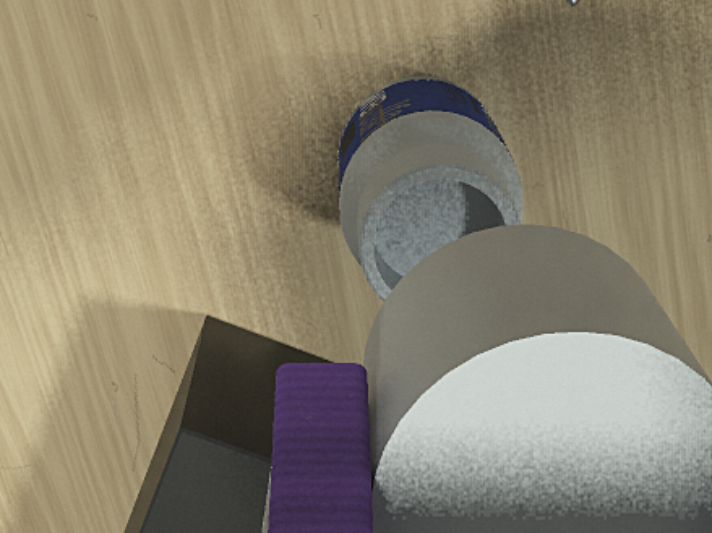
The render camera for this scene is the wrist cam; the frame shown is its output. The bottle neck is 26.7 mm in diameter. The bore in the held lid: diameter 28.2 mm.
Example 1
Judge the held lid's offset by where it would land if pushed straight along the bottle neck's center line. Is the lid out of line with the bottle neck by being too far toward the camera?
Yes
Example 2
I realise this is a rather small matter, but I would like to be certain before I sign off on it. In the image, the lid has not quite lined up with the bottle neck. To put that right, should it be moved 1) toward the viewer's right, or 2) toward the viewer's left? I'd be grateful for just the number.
2
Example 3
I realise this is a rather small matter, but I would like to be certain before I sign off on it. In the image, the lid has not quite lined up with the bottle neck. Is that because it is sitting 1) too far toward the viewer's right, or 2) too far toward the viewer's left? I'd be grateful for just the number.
1
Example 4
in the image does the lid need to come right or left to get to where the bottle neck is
left
